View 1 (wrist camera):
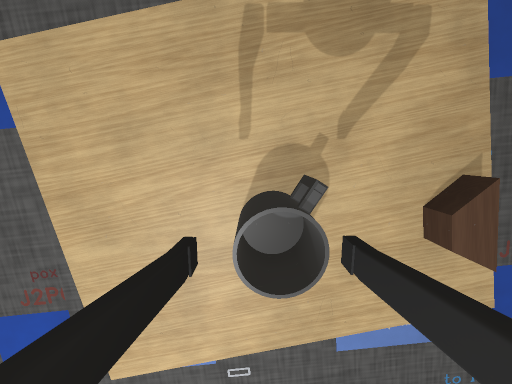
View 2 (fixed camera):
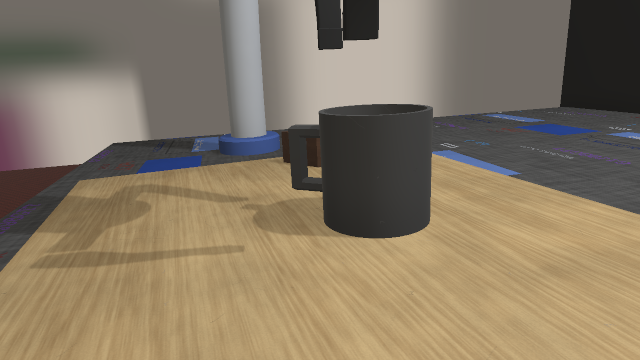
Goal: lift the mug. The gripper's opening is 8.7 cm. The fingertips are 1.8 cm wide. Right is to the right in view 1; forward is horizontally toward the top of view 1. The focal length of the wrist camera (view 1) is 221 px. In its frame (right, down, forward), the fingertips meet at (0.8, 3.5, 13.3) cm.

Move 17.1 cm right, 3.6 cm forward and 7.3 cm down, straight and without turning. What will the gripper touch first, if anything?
Nothing

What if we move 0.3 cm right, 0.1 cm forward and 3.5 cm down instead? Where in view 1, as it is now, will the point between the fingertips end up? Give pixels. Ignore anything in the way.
(270, 228)

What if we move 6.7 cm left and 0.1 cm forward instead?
(157, 249)
